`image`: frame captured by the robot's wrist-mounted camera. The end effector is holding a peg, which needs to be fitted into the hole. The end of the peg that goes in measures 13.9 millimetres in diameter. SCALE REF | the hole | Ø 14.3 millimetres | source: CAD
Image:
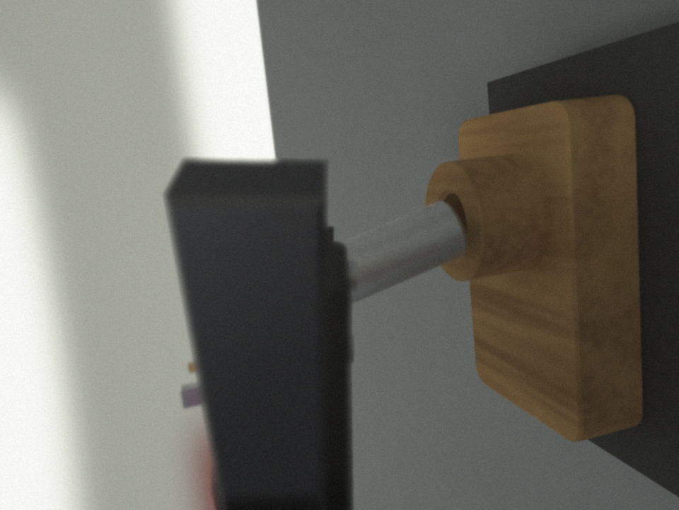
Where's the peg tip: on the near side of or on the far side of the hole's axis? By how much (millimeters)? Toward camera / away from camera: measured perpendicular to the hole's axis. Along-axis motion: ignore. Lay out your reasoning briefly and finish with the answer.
Tip at (454, 226), hole at (450, 222)
Gap along the axis ≈ 3.4 mm
Pushed straight in, it lands at (468, 224)
Its miss has a component of 16.8 px to the near side
Scale that way ≈ 1.95 px/mm
Offset = 16.8 / 1.95 = 8.6 mm
Answer: near side, 8.6 mm
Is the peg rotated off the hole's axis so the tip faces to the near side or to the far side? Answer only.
near side
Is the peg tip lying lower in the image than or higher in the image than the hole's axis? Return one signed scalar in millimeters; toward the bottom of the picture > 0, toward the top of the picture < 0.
+1.2
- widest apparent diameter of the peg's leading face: 50 px
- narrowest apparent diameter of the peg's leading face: 16 px
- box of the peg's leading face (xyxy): [442, 203, 467, 250]
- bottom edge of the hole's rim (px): (455, 250)
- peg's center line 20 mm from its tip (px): (376, 260)
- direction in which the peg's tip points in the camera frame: [0.92, -0.39, 0.09]
